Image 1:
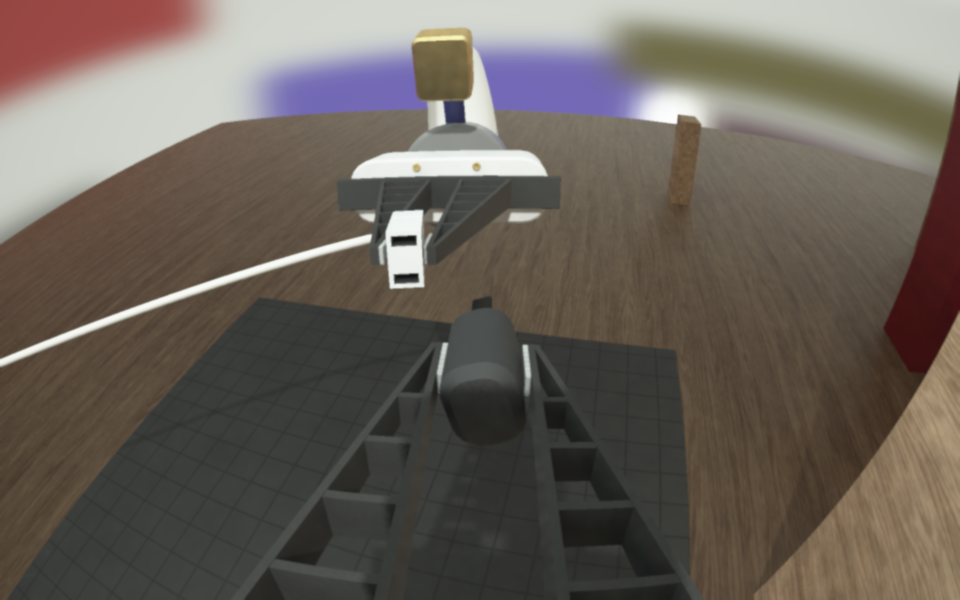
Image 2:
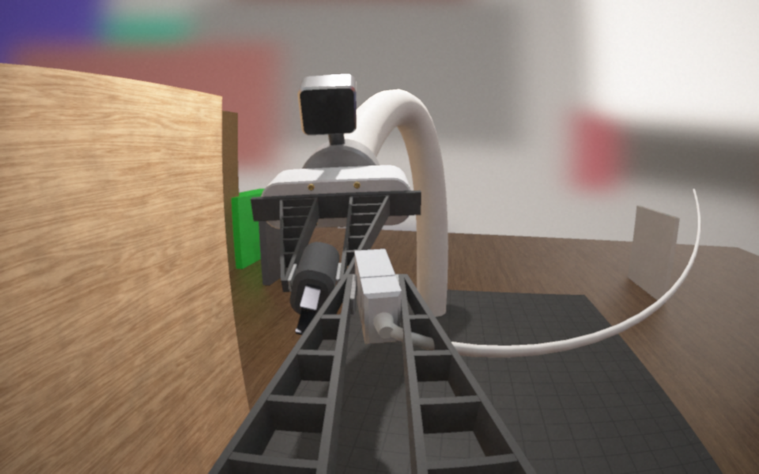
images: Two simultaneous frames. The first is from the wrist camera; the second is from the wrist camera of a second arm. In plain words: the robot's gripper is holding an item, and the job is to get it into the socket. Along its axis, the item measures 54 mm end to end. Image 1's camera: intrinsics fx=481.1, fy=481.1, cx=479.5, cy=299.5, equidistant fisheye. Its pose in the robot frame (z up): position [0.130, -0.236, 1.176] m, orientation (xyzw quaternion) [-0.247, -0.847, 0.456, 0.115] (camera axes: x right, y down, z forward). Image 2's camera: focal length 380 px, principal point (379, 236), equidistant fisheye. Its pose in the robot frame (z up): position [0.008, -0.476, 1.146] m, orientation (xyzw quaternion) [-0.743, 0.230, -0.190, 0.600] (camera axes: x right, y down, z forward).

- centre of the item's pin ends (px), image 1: (487, 316)
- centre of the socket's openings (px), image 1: (405, 259)
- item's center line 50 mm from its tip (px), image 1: (483, 403)
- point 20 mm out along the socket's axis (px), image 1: (401, 282)
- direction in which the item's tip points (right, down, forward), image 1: [0.03, -0.39, 0.92]
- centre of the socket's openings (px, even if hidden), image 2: (370, 273)
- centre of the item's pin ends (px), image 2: (305, 322)
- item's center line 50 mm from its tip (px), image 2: (319, 265)
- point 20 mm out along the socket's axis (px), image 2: (364, 250)
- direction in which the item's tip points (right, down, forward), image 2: [0.03, 0.39, -0.92]
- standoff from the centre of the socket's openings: 0.7 mm
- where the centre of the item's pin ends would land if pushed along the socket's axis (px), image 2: (305, 323)
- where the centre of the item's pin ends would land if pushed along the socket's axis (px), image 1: (487, 315)
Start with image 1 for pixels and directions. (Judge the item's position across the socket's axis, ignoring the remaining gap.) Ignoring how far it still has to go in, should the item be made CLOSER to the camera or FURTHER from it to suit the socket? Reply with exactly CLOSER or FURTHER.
CLOSER
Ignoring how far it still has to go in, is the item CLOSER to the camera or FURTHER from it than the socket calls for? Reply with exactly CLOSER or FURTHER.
FURTHER
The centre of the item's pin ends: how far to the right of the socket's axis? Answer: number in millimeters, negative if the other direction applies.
25.5
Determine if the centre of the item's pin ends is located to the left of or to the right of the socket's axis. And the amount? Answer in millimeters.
right, 25.5 mm
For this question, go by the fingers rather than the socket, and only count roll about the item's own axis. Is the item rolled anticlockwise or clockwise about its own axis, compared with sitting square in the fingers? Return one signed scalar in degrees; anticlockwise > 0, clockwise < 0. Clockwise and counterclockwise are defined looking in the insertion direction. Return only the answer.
16
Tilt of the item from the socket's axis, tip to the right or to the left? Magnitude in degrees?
right, 7 deg
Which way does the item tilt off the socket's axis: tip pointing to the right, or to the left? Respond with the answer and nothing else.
right
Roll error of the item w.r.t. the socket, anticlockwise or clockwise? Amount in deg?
anticlockwise, 15 deg
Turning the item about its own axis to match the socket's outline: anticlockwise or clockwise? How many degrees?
clockwise, 15 deg
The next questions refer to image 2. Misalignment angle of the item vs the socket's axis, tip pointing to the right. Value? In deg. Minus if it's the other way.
-7
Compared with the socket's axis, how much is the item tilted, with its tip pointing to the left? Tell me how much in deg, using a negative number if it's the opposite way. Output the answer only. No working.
7
